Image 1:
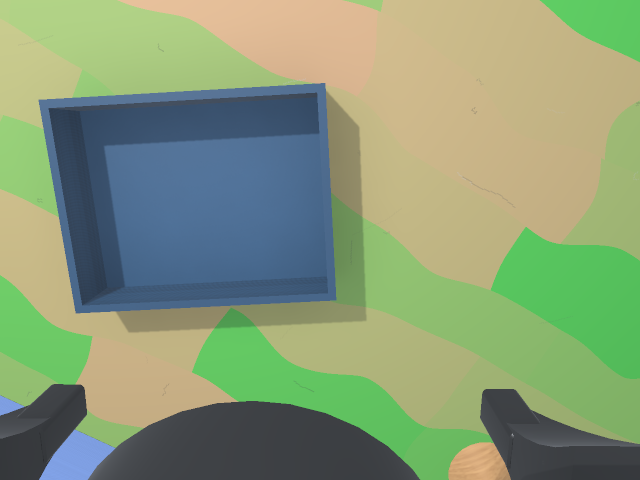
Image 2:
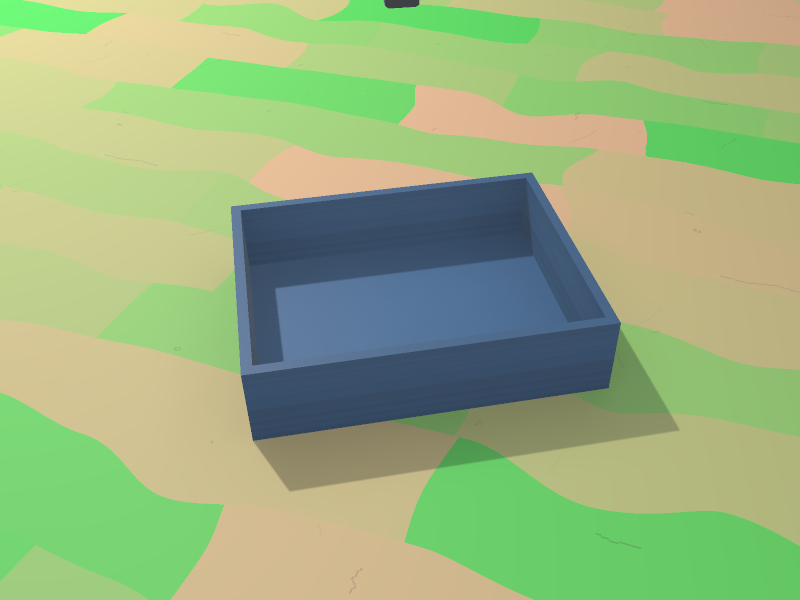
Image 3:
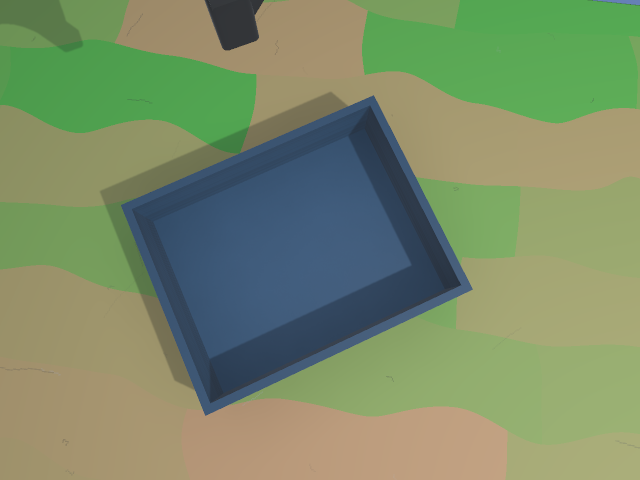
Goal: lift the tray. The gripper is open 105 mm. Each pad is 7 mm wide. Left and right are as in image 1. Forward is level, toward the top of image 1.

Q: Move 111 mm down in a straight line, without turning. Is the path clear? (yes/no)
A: yes
